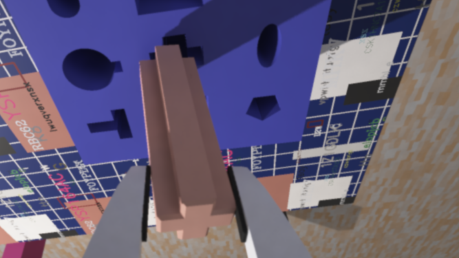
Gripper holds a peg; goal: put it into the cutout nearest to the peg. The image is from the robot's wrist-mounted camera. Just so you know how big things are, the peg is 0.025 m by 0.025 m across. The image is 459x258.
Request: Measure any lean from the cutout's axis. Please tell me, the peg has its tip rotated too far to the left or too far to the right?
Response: Too far to the left.

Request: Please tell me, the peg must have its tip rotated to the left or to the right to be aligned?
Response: To the right.
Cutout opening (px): x=176, y=59
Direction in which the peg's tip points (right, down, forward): [-0.12, -0.74, 0.66]

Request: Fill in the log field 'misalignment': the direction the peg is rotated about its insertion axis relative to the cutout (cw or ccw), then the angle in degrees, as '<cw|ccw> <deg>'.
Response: cw 9

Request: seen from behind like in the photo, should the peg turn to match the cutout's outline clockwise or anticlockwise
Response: anticlockwise
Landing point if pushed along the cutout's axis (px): x=165, y=60
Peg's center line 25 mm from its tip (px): x=173, y=103

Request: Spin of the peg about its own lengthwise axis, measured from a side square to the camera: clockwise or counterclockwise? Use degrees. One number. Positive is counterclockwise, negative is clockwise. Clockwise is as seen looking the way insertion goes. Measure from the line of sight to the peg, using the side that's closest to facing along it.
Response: -10
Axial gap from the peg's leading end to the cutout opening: 4.8 mm
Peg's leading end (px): x=166, y=66

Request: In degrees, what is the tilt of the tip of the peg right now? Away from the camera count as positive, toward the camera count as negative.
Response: -4°

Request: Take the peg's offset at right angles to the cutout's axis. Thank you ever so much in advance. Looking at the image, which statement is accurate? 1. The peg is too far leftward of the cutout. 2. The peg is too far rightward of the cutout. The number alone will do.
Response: 1
